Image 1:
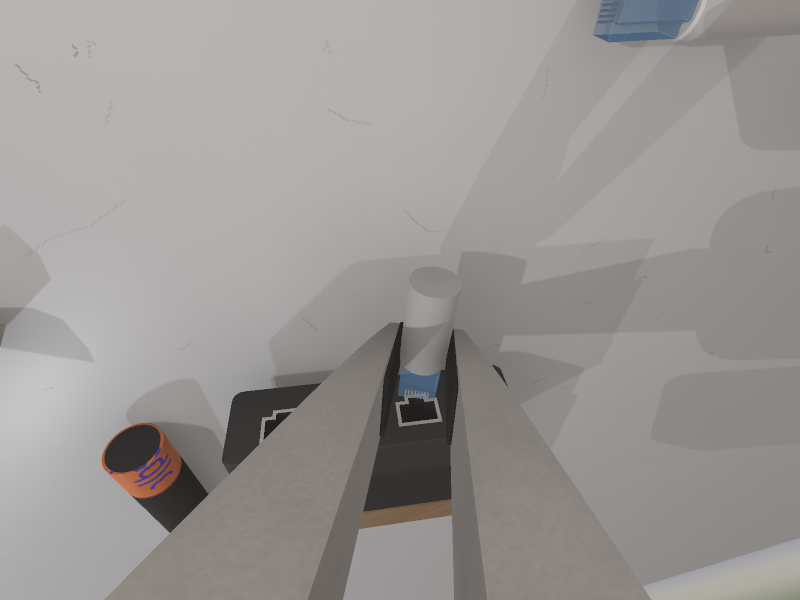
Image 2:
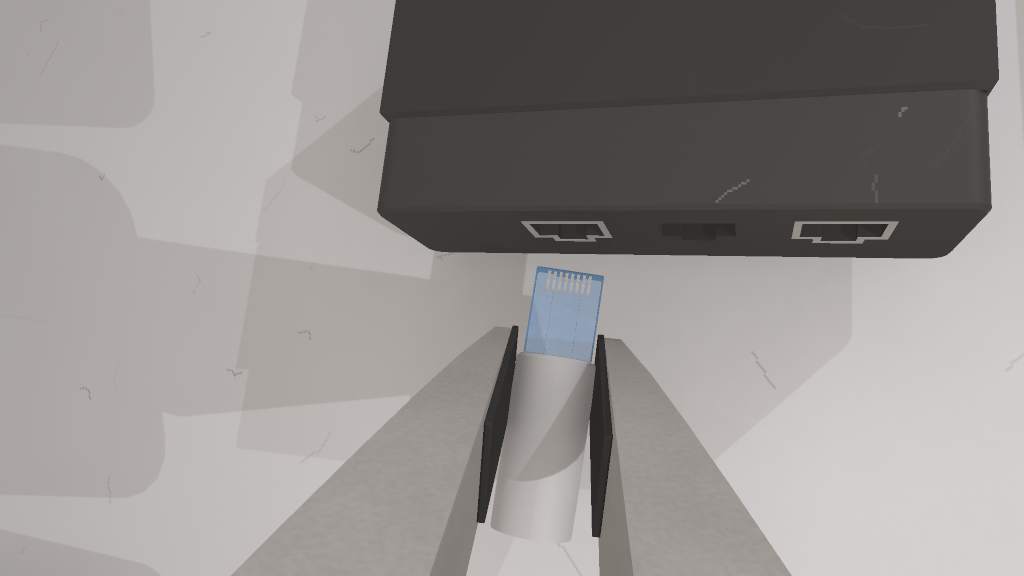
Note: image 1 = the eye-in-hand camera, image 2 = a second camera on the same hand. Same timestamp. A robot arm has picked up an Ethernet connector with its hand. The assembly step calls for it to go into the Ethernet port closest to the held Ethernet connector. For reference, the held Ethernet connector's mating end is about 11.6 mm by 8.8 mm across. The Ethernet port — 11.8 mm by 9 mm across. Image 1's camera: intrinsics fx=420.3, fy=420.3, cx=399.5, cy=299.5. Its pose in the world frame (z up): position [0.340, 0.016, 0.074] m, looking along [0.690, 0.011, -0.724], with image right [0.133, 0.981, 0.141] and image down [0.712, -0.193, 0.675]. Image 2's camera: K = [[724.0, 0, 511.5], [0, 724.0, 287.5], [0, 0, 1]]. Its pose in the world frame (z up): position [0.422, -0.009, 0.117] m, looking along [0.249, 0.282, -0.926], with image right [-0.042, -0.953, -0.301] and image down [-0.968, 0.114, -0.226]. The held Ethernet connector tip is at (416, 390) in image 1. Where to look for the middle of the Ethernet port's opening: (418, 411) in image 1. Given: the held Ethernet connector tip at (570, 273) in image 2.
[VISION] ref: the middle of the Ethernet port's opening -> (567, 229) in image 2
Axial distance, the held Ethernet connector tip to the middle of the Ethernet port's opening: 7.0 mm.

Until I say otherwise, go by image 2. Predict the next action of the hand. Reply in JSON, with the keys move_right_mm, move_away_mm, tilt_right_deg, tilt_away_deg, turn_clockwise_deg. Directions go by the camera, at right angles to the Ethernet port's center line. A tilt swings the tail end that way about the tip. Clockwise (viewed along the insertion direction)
{"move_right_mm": -1.1, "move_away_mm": -3.4, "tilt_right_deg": 4, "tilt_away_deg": -4, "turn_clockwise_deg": -15}
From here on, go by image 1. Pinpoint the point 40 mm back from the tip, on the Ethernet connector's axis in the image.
(433, 294)
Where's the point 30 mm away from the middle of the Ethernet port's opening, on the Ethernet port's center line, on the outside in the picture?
(422, 352)
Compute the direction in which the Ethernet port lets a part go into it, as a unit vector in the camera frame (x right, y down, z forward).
[-0.01, 0.73, 0.68]
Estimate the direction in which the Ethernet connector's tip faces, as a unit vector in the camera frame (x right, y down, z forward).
[-0.09, 0.77, 0.63]
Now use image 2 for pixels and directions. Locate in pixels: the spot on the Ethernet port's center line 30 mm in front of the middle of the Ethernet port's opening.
(552, 404)
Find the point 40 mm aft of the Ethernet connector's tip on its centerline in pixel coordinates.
(534, 505)
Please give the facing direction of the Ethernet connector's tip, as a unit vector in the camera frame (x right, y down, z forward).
[0.16, -0.98, 0.13]
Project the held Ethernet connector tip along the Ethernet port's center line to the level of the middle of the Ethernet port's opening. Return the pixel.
(573, 235)
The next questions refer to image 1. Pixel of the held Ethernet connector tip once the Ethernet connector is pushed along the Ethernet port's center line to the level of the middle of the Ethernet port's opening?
(415, 402)
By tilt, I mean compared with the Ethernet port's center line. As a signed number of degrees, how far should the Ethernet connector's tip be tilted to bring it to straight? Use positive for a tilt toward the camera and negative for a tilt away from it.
-4°
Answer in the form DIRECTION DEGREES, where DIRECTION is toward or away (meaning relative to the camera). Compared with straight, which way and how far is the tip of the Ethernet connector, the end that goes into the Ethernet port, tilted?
toward 4
